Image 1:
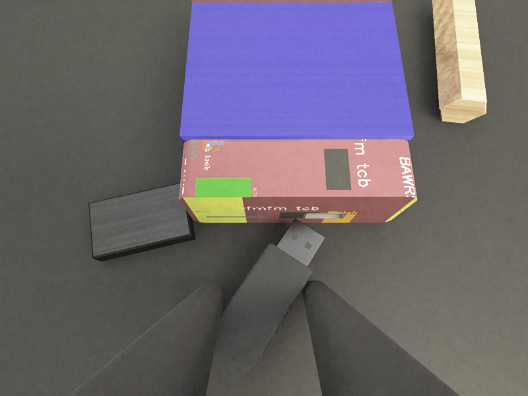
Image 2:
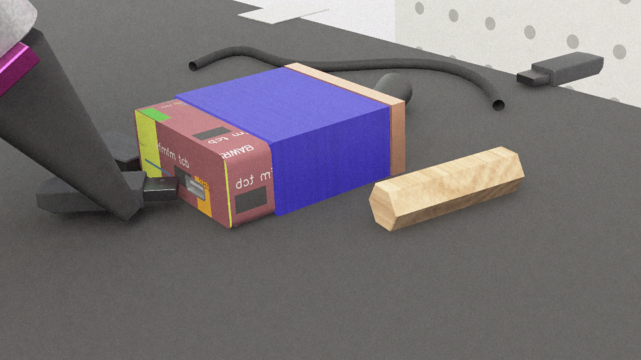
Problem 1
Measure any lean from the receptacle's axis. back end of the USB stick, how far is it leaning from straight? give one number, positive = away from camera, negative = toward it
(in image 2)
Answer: +30.4°
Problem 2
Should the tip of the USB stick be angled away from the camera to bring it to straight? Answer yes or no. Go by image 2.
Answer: yes
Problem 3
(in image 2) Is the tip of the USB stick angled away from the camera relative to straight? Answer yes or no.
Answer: no
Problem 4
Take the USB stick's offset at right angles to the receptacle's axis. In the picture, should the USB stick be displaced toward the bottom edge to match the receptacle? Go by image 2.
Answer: Yes
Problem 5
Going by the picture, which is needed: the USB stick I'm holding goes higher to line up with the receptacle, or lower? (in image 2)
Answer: lower
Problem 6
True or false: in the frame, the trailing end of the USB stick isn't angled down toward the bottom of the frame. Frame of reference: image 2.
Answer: True
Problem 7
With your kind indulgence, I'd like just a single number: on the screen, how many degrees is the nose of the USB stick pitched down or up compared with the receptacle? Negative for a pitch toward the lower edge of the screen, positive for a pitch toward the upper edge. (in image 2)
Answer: -15.3°
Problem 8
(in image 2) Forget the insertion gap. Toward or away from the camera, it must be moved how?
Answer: Toward the camera
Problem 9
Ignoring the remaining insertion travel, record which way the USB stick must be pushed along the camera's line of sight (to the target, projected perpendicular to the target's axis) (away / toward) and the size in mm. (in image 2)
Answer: Toward, 4.8 mm
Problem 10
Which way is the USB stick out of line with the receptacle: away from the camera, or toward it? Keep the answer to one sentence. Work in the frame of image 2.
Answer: It is out of line away from the camera.
